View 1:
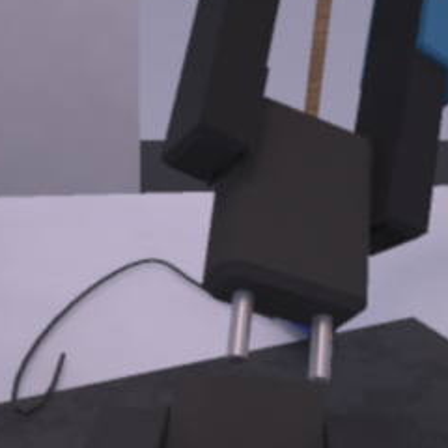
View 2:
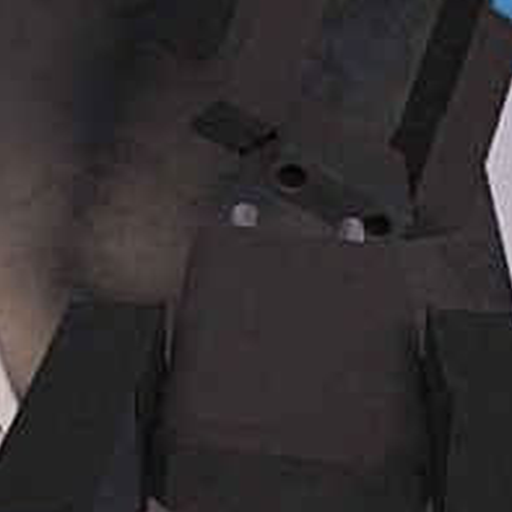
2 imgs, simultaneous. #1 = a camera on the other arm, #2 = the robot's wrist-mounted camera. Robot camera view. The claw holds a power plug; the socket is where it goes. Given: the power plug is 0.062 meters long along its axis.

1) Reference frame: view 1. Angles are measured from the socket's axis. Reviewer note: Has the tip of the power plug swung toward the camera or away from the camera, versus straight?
The tip has swung 2° away from the camera.
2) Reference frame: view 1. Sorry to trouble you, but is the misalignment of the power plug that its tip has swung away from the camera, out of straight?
Yes
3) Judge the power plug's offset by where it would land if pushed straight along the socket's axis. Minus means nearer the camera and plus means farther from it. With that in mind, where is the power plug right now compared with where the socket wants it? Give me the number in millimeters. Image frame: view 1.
+4 mm
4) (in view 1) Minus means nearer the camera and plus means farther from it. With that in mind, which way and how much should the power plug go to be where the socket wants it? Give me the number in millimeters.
-4 mm
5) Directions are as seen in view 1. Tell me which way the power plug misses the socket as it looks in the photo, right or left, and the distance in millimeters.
Right, 6 millimeters
